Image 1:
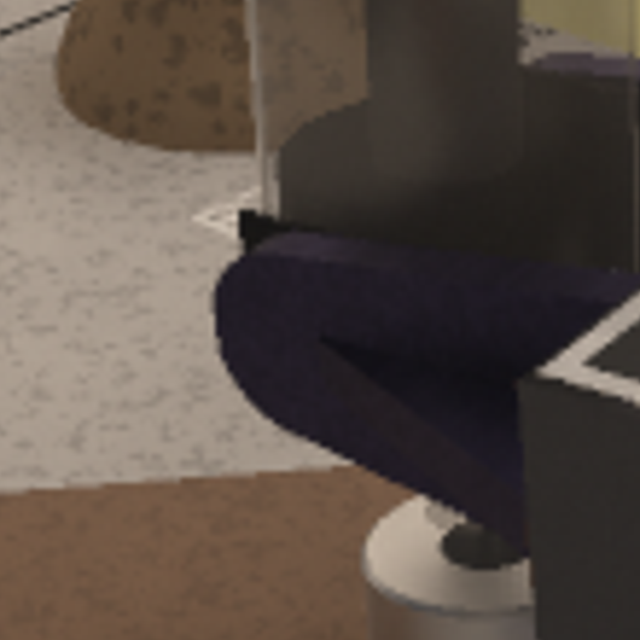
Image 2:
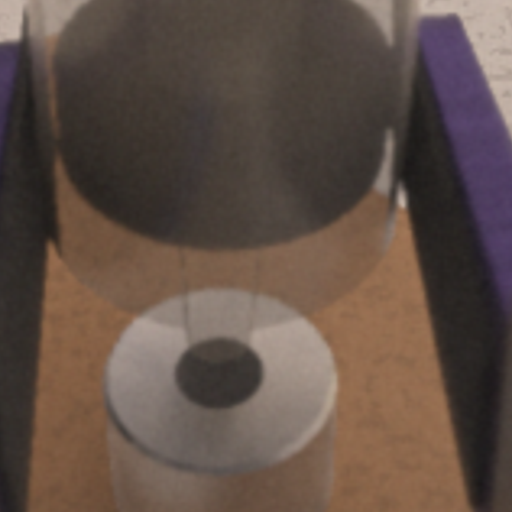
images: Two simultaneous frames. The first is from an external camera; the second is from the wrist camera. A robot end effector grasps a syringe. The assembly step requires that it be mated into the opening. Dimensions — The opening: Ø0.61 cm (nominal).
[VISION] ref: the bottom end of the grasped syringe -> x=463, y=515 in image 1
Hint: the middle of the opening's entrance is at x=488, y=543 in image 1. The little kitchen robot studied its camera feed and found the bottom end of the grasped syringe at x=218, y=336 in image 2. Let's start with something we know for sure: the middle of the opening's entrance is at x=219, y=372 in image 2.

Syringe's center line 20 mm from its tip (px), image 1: x=451, y=219
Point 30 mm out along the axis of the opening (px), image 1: x=460, y=96
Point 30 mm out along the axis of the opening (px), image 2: x=206, y=14
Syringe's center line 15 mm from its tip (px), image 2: x=221, y=173
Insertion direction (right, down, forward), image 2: [0.02, 0.82, 0.57]
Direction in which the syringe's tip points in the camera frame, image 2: [-0.01, 0.82, 0.57]
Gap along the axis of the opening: 1 mm
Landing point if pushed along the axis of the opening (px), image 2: x=218, y=351
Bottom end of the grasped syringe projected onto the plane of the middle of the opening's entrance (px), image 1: x=465, y=535

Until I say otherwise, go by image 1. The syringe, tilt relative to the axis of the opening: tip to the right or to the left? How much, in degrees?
1.2 degrees left

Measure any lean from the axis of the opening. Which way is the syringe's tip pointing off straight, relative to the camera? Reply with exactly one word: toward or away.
toward

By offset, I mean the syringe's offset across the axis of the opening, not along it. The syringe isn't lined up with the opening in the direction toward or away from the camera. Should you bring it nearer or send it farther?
Nearer

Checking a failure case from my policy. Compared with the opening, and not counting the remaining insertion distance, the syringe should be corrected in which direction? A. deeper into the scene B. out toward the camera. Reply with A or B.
B

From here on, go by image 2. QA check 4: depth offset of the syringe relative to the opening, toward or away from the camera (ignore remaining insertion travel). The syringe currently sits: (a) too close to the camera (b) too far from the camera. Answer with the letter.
b

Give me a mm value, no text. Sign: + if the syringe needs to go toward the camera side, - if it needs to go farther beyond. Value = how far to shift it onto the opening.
2
